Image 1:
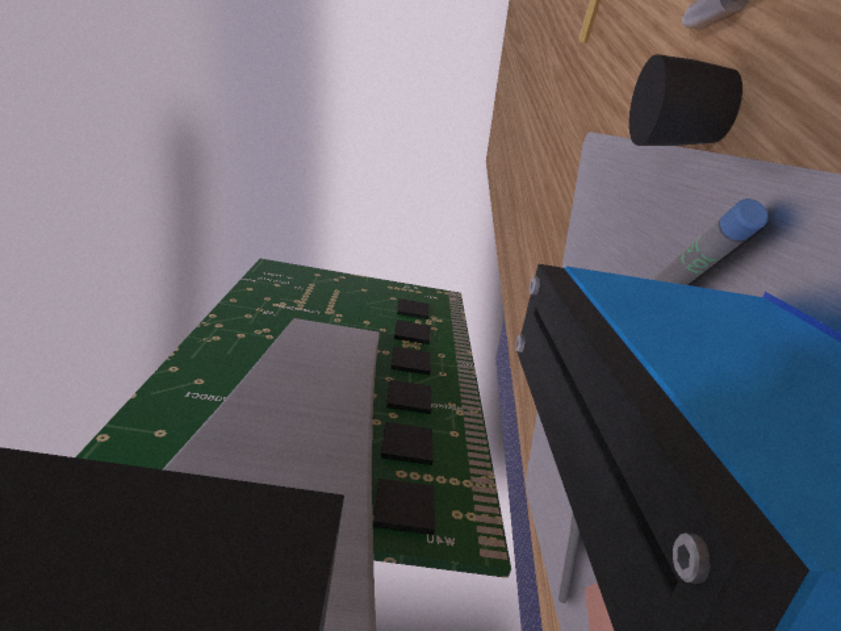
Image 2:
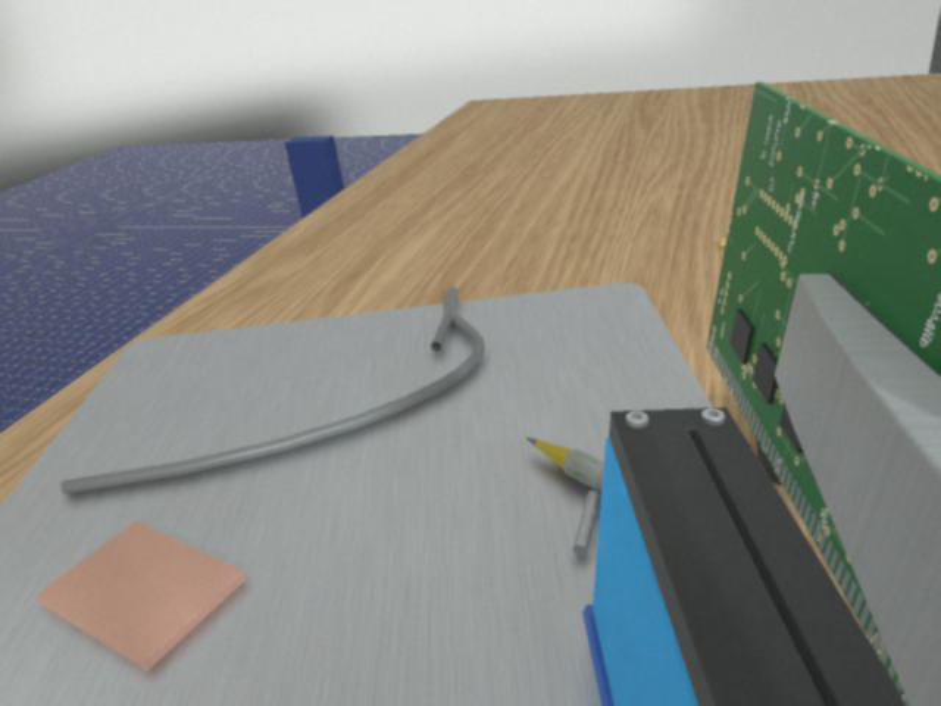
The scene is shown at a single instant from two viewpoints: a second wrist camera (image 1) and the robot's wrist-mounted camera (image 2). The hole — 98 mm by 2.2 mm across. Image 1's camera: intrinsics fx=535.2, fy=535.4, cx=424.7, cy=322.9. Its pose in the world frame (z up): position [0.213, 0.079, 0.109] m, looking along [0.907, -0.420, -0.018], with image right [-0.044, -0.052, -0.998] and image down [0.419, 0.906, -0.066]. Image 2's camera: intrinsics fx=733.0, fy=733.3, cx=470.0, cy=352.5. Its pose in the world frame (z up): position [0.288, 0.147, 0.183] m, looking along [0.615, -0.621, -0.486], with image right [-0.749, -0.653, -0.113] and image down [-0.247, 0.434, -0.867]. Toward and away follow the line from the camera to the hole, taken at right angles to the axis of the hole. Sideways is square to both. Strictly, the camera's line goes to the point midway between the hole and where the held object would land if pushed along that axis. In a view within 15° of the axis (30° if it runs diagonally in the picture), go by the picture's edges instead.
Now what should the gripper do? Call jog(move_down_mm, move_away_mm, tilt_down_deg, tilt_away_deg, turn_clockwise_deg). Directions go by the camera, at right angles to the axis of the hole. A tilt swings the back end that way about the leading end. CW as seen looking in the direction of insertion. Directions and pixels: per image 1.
jog(-0.1, -0.2, 1, 2, -2)
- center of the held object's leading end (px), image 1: (475, 379)
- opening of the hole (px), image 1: (576, 393)
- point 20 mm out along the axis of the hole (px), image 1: (483, 380)
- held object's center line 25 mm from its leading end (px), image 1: (357, 360)
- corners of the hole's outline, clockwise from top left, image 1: (536, 309), (669, 568), (664, 581), (534, 316)
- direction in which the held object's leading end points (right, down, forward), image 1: [0.98, 0.16, 0.08]
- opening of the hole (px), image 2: (768, 579)
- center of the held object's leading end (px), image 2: (788, 488)
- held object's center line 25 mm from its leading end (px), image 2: (823, 365)
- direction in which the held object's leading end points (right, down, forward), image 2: [0.00, 0.86, 0.50]
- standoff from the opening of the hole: 21.5 mm
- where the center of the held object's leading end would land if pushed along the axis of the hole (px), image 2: (767, 578)
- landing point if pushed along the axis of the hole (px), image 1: (575, 393)
